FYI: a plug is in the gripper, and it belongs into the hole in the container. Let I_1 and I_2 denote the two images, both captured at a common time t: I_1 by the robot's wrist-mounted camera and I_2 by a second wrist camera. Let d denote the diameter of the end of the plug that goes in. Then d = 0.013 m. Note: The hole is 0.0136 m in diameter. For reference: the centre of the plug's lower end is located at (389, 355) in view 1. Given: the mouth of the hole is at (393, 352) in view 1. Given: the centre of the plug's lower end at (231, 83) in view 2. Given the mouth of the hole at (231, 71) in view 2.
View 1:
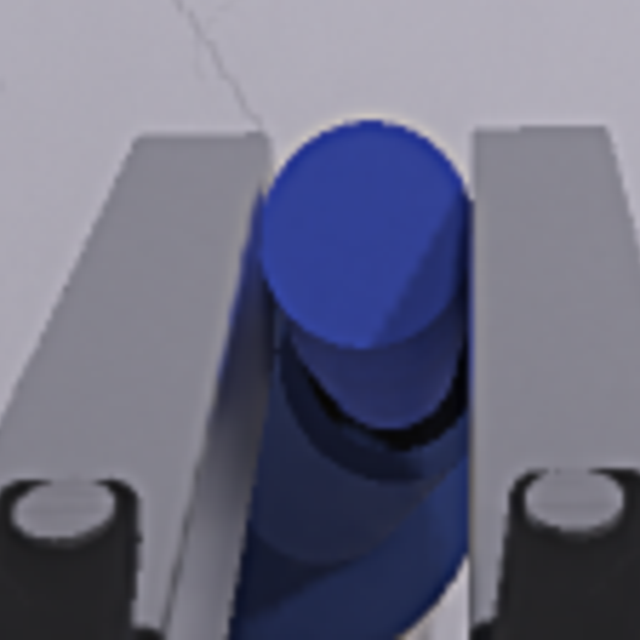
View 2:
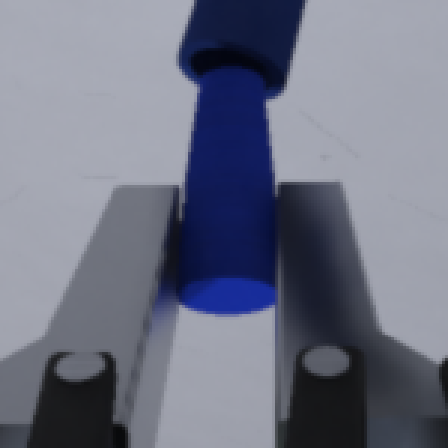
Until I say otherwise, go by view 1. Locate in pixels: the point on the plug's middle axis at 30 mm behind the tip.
(367, 234)
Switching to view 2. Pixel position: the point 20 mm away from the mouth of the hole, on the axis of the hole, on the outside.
(196, 196)
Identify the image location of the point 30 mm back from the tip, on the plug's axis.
(227, 289)
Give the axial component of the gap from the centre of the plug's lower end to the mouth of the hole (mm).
2 mm
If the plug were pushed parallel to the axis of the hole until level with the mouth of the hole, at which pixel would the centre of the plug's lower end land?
(235, 69)
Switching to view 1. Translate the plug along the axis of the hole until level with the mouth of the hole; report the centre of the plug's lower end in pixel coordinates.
(384, 363)
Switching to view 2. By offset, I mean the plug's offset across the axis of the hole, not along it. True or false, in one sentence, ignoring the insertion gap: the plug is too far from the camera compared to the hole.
False, it is not too far from the camera.
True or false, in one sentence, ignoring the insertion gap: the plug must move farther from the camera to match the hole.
True, it must move farther from the camera.
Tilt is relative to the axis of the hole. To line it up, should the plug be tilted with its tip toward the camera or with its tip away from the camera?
Tilt it 2° with its tip toward the camera.
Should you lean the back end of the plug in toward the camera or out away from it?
away
